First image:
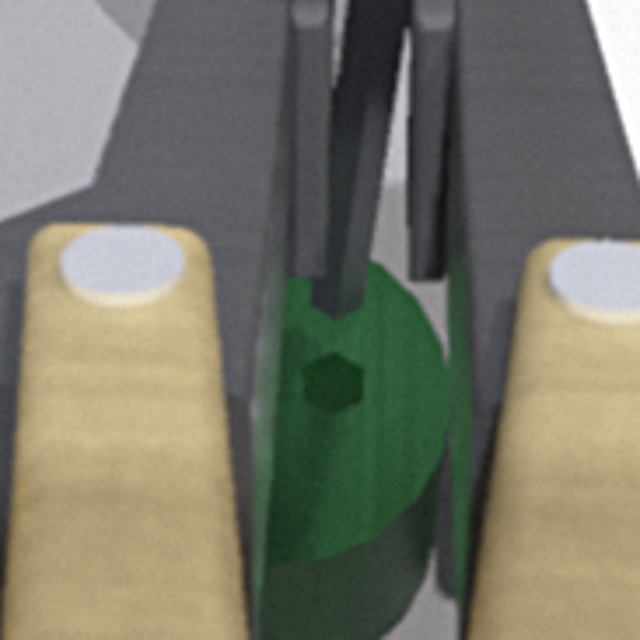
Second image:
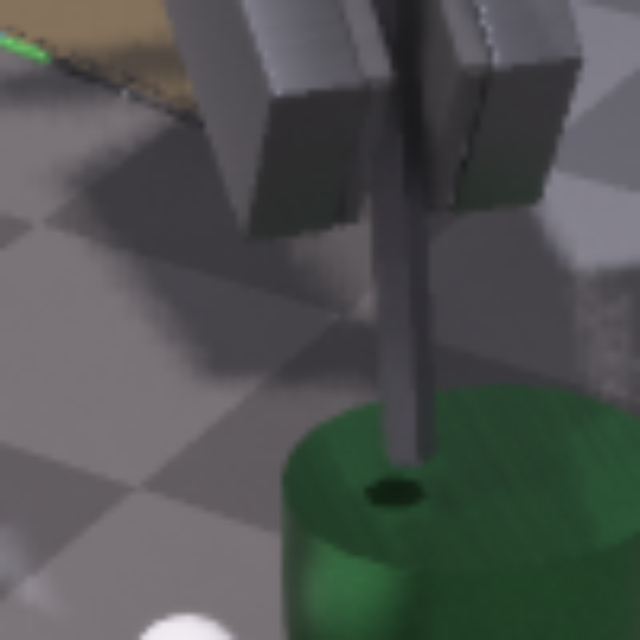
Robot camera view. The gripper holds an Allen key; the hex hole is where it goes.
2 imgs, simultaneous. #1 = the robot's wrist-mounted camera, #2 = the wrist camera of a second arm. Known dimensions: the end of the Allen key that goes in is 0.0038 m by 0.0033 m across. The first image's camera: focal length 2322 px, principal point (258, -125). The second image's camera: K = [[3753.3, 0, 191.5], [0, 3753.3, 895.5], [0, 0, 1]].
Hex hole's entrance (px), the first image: (333, 383)
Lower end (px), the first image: (336, 295)
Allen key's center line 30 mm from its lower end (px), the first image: (376, 17)
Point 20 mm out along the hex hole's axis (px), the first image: (338, 221)
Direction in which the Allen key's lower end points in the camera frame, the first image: [-0.04, 0.62, 0.78]
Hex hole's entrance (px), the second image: (395, 493)
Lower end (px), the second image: (410, 454)
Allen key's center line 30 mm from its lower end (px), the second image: (389, 41)
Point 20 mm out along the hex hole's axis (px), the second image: (397, 231)
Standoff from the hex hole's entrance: 5.1 mm
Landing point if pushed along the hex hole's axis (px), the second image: (409, 519)
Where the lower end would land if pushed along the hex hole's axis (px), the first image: (335, 334)
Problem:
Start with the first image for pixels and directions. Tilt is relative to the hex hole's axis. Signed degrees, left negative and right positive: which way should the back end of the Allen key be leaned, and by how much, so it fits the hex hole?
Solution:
-3.1°
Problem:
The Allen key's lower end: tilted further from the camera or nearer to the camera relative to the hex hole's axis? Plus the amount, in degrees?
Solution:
Further, 0.1°
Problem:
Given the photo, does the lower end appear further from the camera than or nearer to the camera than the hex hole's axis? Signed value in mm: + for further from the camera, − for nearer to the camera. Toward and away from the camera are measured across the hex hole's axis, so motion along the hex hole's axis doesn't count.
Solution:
3.4
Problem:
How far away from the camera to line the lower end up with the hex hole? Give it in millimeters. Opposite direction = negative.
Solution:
-3.4
